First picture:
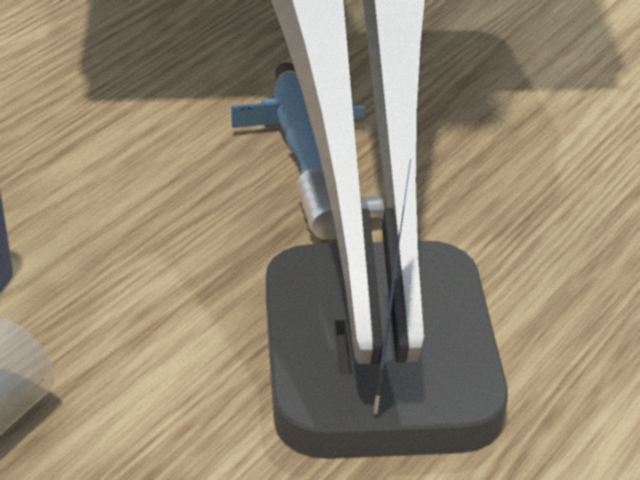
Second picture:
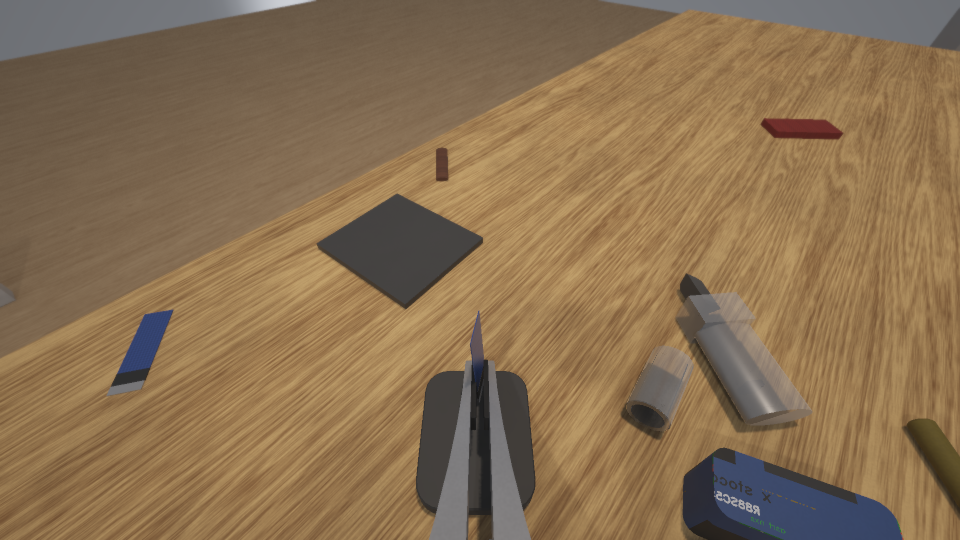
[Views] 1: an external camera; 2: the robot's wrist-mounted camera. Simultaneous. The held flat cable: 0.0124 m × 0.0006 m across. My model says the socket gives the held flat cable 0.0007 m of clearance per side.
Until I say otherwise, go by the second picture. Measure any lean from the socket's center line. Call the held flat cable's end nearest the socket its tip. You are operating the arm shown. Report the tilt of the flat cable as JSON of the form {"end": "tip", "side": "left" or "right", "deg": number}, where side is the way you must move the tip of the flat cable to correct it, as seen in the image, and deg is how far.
{"end": "tip", "side": "left", "deg": 3}

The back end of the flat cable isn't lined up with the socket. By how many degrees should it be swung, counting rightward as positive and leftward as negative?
+3°

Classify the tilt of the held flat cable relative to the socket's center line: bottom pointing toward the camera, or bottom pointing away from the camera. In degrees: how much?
Away, 2°

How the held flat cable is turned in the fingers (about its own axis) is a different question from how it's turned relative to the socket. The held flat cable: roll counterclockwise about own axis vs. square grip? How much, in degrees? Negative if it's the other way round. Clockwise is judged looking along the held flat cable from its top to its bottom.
-12

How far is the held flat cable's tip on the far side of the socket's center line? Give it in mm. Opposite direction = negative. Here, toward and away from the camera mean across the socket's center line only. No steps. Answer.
+11

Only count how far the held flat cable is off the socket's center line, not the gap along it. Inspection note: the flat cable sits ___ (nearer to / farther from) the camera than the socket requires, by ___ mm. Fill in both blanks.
Farther from, 11 mm

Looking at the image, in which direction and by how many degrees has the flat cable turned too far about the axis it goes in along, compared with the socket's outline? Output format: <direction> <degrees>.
clockwise 12

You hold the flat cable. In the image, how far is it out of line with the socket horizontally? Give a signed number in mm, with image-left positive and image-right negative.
+6 mm

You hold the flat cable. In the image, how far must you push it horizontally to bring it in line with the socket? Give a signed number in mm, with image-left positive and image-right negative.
-6 mm
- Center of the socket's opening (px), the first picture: (343, 345)
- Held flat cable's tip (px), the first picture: (378, 387)
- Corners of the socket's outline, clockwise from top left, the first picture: (334, 319), (345, 318), (352, 372), (341, 373)
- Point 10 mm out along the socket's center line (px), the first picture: (345, 302)
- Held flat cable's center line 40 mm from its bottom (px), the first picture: (405, 194)
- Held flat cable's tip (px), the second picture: (482, 388)
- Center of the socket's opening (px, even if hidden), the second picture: (495, 419)
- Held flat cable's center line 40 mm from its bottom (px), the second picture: (475, 331)
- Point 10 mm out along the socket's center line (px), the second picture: (496, 407)
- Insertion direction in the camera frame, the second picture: [0.00, 0.69, 0.72]
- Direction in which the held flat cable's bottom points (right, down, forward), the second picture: [0.06, 0.67, 0.74]
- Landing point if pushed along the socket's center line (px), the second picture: (482, 389)
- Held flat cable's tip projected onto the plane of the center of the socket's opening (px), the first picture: (378, 392)

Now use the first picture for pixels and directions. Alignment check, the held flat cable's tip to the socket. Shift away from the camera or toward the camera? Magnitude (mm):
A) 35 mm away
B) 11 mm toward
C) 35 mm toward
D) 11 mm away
D

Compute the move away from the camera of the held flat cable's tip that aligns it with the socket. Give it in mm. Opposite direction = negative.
+11

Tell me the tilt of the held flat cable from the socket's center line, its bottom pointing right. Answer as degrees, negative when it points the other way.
-3

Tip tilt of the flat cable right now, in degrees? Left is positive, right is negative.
+3°
